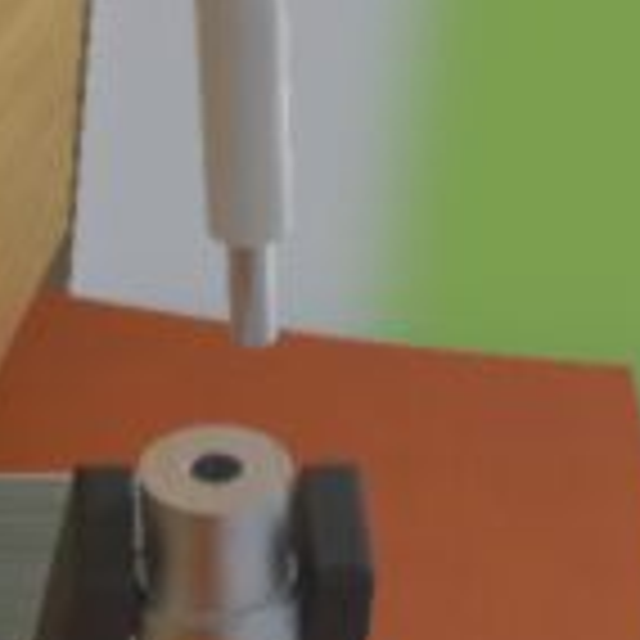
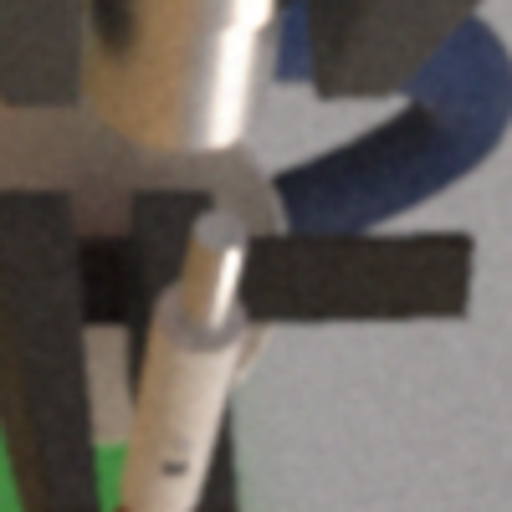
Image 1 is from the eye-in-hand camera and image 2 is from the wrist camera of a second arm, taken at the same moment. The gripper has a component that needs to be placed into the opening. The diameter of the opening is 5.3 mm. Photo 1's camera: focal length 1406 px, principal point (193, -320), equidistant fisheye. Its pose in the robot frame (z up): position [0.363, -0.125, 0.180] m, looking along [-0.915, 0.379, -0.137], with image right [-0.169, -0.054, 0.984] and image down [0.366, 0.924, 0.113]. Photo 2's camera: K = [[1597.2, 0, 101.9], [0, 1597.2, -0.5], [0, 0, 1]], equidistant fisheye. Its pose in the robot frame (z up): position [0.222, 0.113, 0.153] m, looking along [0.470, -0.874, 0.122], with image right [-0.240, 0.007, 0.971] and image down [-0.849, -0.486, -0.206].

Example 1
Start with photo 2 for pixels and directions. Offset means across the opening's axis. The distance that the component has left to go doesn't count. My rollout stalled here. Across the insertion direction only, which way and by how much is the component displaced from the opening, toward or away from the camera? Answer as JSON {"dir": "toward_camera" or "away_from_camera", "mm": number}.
{"dir": "toward_camera", "mm": 5.5}
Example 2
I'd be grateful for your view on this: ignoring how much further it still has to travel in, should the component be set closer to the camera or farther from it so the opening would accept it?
farther
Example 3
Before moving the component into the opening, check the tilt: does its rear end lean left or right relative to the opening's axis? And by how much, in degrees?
Left, 2 degrees
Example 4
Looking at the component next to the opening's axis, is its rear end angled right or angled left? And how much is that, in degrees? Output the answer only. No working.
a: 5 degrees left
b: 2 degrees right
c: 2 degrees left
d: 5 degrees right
c
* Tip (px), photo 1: (253, 336)
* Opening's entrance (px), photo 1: (215, 467)
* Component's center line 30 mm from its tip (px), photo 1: (242, 66)
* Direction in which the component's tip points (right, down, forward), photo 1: [0.05, 0.99, 0.10]
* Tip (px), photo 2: (221, 231)
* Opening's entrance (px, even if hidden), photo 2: (177, 81)
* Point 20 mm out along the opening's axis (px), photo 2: (159, 231)
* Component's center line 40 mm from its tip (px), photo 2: (165, 460)
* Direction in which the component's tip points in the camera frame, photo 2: [0.09, -0.72, -0.69]
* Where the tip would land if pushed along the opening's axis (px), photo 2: (236, 139)
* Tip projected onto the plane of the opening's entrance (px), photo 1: (253, 430)
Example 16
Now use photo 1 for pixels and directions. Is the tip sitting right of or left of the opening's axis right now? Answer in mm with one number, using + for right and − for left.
3.8
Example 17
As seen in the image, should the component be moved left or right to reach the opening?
Left
